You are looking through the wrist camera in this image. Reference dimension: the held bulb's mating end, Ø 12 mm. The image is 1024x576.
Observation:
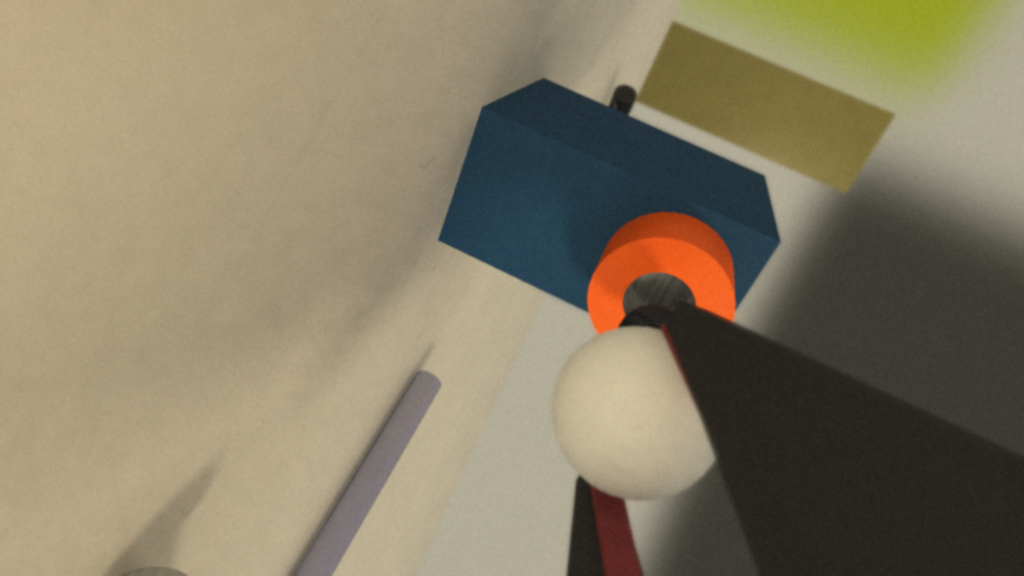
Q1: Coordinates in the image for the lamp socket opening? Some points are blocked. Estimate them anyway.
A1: [658, 305]
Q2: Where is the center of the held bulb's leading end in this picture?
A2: [653, 336]
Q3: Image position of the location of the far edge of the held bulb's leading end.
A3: [647, 368]
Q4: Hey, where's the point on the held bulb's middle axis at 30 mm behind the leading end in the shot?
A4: [632, 429]
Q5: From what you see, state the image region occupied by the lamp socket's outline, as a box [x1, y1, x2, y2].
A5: [622, 272, 695, 336]
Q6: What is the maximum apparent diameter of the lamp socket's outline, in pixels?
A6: 74 px
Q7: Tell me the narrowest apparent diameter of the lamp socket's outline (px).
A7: 64 px
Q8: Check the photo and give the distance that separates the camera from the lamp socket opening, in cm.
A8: 11.5 cm
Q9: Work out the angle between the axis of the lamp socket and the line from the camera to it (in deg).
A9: 26°
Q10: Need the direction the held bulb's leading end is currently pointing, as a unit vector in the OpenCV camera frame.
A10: [0.30, -0.30, 0.90]
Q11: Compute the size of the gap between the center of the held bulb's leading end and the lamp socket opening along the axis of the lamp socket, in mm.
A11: 11.4 mm
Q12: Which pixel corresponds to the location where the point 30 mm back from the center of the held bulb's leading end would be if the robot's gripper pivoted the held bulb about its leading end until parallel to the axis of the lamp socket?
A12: [630, 453]
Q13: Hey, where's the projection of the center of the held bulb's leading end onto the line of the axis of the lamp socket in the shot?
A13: [652, 335]
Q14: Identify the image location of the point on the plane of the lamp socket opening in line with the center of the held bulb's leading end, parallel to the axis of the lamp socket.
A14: [659, 306]
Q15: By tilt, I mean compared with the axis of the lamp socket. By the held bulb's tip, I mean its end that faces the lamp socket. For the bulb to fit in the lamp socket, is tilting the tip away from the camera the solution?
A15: No
